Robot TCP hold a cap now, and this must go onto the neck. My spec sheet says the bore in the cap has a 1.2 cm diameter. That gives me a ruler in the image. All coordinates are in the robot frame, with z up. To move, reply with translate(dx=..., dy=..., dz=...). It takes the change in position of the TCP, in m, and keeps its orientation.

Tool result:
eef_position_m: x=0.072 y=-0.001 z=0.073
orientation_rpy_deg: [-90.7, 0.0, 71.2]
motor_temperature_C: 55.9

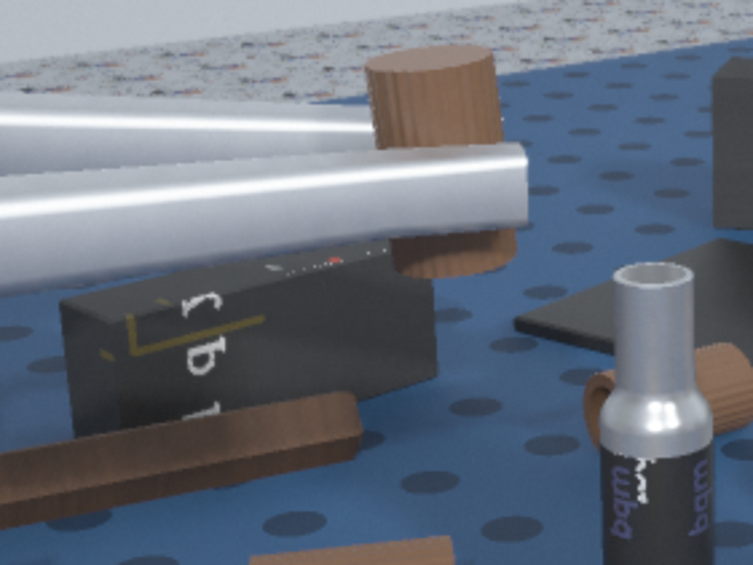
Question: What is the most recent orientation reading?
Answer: [-90.7, 0.0, 71.2]
